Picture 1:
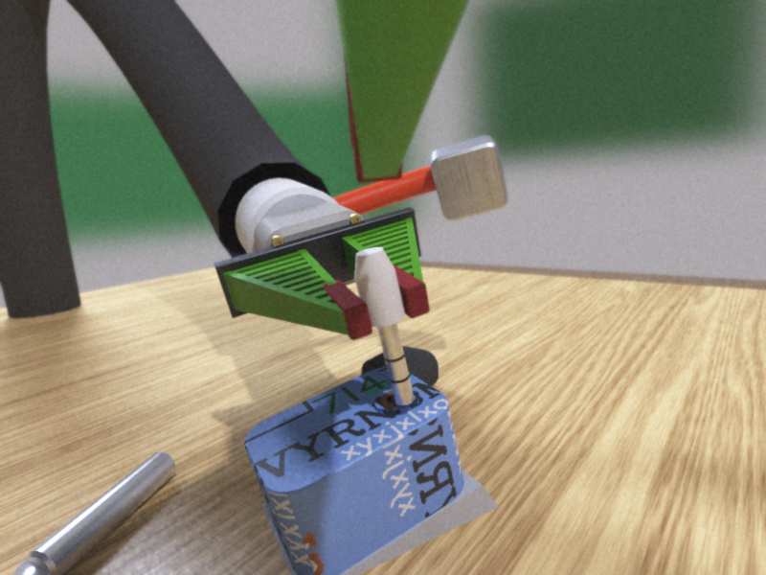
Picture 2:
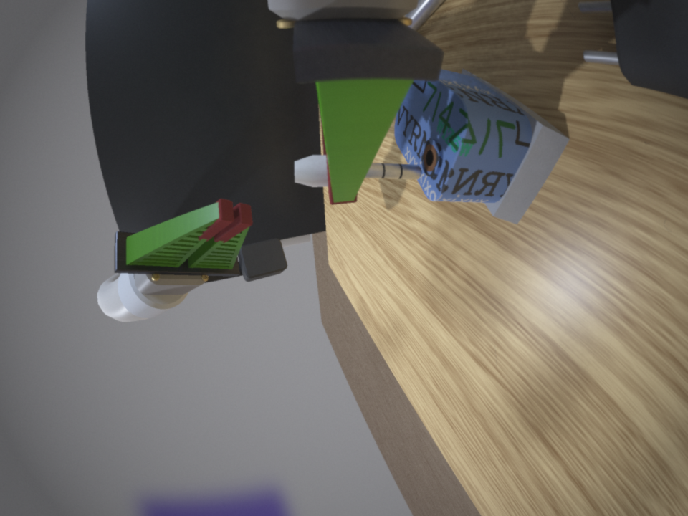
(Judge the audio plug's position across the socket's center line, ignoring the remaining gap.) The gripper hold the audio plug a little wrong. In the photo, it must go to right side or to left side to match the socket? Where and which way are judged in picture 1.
Left side
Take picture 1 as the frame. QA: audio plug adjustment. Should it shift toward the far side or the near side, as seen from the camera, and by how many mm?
Far side, 8 mm
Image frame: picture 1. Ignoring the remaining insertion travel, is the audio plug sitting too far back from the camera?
No.
